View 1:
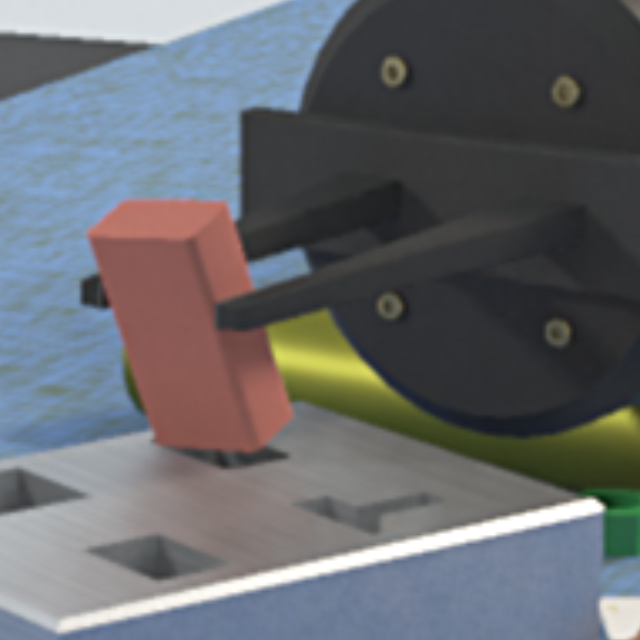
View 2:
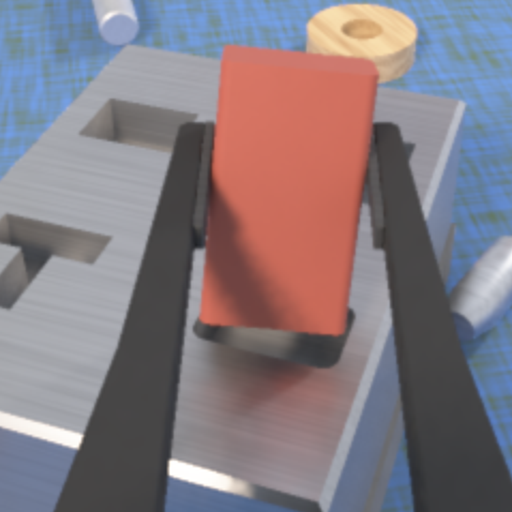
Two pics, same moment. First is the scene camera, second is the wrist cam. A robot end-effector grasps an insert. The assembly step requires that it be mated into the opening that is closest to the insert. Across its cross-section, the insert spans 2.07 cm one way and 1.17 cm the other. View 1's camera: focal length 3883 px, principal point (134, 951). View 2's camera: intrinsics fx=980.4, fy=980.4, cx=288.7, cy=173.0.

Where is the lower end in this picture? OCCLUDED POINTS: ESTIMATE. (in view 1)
(224, 429)
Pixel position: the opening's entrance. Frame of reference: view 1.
(219, 448)
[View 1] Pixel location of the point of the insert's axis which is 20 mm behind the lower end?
(188, 318)
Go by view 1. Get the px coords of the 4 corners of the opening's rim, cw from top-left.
(144, 440), (212, 426), (296, 456), (227, 470)
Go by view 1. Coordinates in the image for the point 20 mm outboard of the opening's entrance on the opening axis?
(219, 323)
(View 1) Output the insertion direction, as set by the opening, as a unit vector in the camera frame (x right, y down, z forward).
[0.01, 0.92, 0.39]
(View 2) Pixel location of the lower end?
(272, 311)
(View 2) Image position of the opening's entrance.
(274, 321)
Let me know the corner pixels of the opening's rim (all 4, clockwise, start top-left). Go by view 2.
(220, 276), (359, 308), (334, 372), (187, 335)
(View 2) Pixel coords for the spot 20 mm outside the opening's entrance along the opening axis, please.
(273, 217)
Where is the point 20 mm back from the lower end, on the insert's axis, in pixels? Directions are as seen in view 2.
(286, 181)
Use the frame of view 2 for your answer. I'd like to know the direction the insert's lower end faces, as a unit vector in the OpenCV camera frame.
[-0.10, 0.95, 0.30]
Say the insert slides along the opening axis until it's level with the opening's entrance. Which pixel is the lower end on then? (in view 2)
(272, 325)
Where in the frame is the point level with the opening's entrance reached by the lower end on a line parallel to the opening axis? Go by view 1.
(224, 447)
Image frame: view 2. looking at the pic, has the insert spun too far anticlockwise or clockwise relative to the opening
anticlockwise
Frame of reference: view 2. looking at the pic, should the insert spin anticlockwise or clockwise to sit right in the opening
clockwise
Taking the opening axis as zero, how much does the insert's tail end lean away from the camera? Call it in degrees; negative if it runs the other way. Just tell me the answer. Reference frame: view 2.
19
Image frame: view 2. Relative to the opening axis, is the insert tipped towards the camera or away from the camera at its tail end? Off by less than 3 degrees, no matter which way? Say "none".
away
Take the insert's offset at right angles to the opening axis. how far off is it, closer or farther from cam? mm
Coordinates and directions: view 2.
closer, 1 mm
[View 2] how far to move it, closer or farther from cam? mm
farther, 1 mm
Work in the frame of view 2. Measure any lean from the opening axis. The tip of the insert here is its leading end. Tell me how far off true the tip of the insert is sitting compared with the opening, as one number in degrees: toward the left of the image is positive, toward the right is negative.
6°
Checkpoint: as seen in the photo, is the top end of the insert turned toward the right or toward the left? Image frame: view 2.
right
